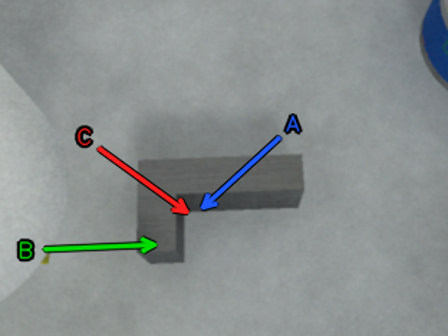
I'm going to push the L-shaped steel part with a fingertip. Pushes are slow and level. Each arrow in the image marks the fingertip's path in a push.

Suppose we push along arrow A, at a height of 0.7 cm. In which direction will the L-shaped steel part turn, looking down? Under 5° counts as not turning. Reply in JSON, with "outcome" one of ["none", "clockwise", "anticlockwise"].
{"outcome": "clockwise"}
